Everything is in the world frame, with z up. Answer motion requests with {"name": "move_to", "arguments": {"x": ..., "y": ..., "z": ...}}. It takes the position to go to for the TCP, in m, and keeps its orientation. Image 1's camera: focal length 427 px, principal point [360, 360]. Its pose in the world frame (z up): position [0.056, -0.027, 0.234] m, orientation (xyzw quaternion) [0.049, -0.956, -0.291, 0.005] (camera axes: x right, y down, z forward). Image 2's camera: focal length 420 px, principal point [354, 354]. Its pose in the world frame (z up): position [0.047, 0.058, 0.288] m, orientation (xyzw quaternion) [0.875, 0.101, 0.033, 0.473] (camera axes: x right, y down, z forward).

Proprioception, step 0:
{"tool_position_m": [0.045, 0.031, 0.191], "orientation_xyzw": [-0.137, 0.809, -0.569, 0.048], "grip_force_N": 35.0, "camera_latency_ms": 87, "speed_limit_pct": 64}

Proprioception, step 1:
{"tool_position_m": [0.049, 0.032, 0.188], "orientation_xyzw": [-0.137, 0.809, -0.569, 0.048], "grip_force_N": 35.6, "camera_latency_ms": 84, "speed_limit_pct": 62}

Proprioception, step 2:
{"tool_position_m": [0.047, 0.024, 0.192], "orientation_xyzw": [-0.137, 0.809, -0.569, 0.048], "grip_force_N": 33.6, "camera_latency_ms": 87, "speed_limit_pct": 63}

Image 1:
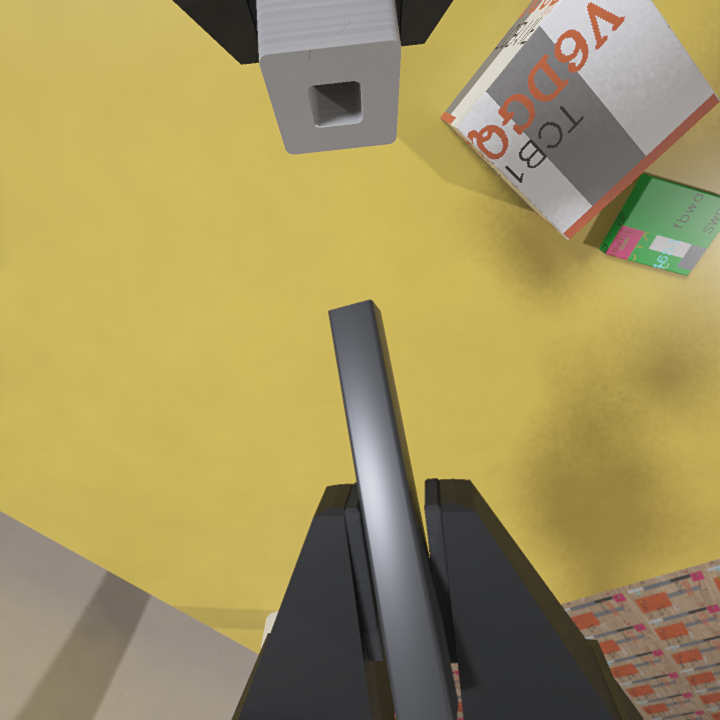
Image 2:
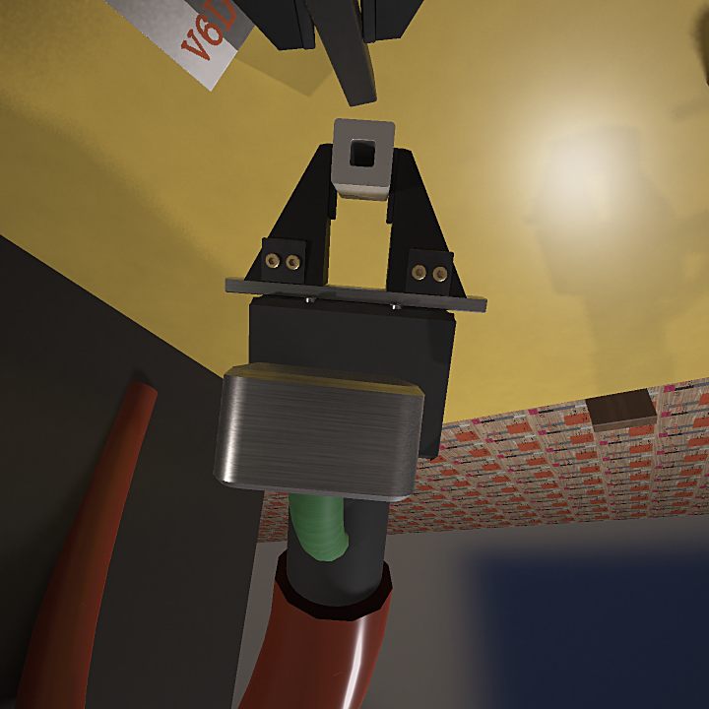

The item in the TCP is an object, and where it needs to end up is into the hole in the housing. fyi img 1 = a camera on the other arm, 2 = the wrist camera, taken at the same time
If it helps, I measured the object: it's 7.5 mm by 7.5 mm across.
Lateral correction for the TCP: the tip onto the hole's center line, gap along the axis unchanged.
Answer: {"name": "move_to", "arguments": {"x": 0.048, "y": 0.018, "z": 0.197}}

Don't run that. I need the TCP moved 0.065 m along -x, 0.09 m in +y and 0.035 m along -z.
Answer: {"name": "move_to", "arguments": {"x": -0.018, "y": 0.114, "z": 0.157}}

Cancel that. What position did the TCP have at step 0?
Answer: [0.045, 0.031, 0.191]
